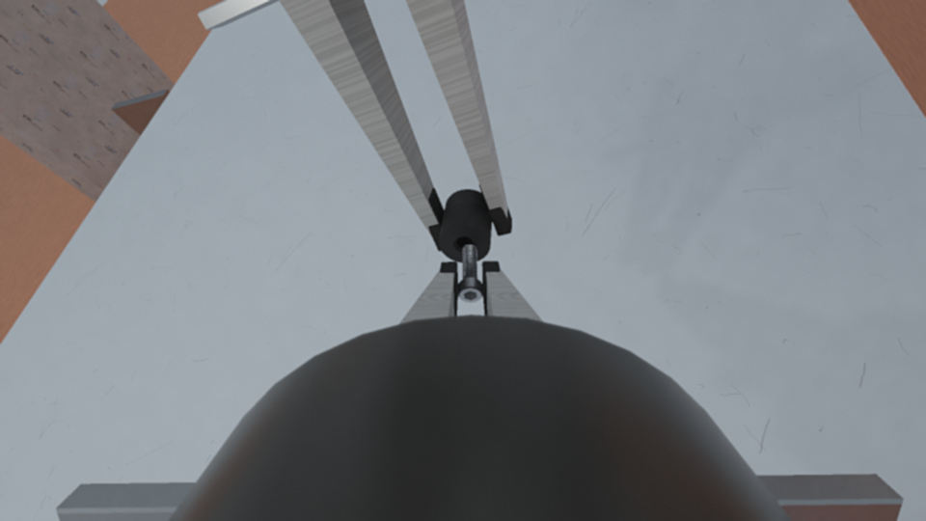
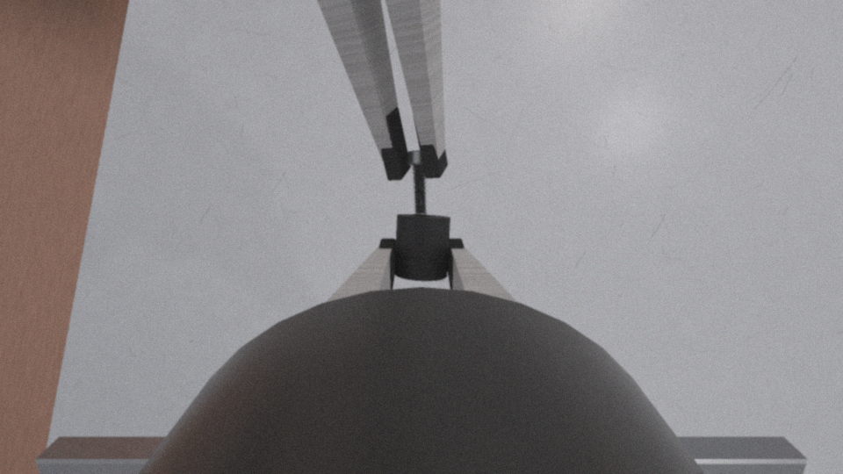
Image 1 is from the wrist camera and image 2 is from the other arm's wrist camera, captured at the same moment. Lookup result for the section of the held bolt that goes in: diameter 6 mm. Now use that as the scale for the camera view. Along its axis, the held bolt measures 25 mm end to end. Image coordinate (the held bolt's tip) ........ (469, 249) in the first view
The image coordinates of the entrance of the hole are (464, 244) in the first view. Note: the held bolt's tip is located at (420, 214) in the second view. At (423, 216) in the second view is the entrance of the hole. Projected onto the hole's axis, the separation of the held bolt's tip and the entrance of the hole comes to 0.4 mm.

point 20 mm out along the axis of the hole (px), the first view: (460, 281)
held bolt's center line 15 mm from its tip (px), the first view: (470, 276)
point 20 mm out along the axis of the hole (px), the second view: (426, 164)
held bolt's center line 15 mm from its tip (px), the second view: (419, 176)
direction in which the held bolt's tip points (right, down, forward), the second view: [0.03, 1.00, 0.08]
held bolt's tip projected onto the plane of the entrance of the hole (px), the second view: (420, 215)
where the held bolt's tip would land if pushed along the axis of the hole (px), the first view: (469, 248)
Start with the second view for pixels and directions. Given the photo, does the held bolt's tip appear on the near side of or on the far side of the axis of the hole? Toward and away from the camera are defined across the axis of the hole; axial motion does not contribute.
far side
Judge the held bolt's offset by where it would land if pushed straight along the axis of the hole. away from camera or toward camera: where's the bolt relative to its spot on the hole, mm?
away from camera, 2.6 mm
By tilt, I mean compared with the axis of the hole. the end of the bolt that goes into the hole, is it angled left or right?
right
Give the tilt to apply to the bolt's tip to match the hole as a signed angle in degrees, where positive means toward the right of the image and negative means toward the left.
-5°
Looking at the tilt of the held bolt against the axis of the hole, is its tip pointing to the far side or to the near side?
near side
